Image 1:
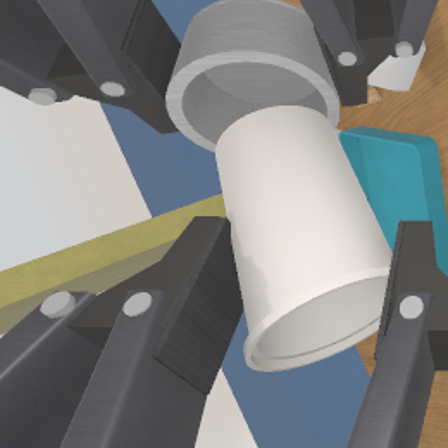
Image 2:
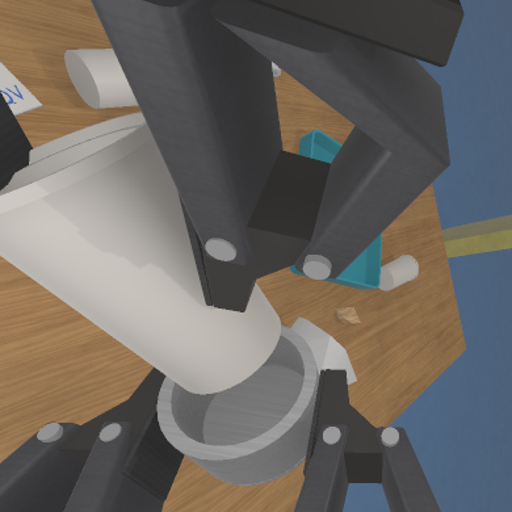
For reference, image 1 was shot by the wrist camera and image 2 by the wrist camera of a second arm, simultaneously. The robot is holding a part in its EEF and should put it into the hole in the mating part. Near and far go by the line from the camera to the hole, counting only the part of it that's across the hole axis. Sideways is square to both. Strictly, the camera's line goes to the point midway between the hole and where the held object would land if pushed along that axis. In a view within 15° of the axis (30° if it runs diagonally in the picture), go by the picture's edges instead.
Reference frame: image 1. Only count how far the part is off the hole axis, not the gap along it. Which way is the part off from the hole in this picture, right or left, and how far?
Right, 6 mm
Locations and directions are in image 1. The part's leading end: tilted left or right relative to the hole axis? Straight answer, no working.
Left
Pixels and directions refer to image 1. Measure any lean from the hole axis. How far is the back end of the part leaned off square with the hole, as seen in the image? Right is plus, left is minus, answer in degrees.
16°
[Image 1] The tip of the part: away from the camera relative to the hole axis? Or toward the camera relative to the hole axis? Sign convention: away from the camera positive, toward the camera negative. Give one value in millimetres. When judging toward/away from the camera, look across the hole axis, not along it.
6
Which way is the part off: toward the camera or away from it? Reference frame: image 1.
Away from the camera, 6 mm.
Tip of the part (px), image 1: (278, 145)
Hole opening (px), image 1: (259, 112)
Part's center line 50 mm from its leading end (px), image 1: (330, 302)
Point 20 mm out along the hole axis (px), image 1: (251, 168)
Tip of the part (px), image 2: (230, 345)
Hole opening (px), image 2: (240, 380)
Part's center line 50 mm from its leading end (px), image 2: (77, 183)
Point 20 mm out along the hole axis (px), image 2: (214, 341)
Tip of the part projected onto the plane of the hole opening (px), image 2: (237, 357)
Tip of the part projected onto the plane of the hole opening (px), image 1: (279, 128)
